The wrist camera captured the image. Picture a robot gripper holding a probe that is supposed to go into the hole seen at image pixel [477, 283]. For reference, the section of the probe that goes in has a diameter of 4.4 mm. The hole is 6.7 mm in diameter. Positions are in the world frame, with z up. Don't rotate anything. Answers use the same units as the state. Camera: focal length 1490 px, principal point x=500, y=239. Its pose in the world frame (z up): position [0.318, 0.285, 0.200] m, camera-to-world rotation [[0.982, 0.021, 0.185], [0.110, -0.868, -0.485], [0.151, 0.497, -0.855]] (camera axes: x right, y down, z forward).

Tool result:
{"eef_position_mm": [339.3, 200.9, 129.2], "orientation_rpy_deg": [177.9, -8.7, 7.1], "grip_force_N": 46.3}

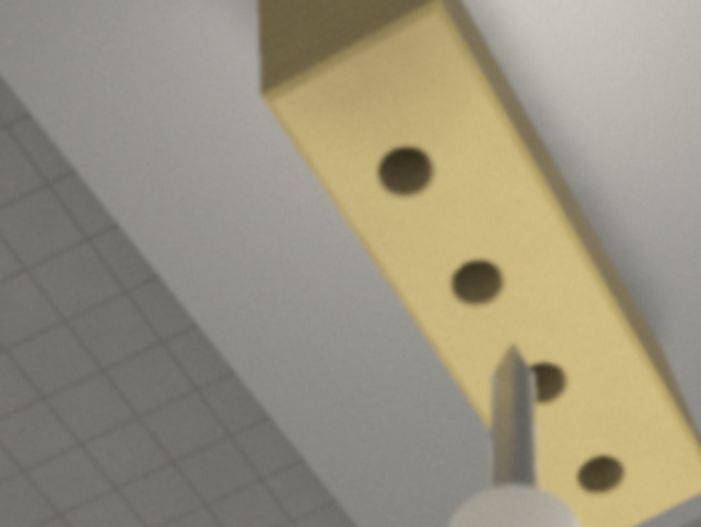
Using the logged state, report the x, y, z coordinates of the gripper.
[339.3, 200.9, 129.2]
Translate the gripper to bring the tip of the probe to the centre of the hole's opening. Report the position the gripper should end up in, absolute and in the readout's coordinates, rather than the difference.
[341.5, 188.3, 96.1]
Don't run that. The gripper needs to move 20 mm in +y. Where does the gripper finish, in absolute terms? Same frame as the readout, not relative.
[339.3, 220.9, 129.2]
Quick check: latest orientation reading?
[177.9, -8.7, 7.1]
